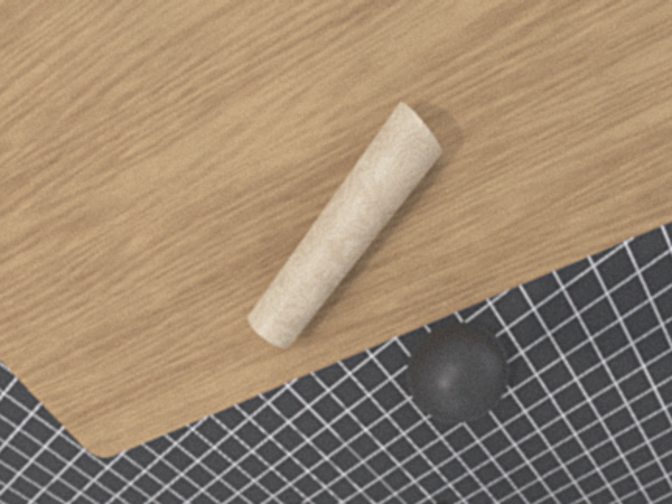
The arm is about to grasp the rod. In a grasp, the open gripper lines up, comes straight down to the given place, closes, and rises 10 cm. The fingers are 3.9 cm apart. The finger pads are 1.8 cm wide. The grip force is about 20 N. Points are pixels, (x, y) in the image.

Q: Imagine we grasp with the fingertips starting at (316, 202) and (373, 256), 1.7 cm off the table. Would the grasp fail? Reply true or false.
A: false
